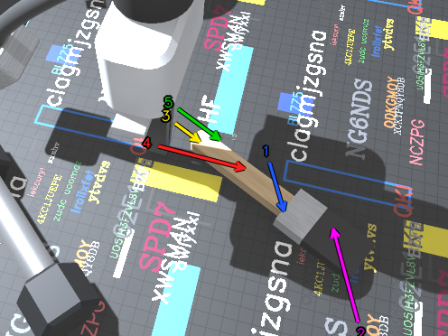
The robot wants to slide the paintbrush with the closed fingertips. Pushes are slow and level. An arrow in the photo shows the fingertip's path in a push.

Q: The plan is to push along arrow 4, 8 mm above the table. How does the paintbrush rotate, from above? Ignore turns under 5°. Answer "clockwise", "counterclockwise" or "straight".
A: clockwise
